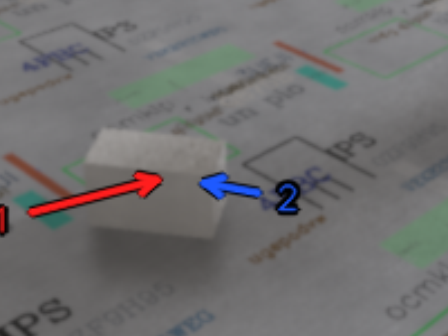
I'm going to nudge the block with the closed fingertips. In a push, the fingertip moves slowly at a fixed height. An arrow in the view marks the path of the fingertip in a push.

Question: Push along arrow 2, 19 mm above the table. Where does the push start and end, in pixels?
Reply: From (257, 192) to (204, 182)

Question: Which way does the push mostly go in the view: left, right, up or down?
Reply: left

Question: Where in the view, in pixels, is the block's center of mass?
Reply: (157, 182)

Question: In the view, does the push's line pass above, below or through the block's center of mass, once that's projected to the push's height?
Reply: Through it

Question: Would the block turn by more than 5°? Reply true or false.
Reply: false
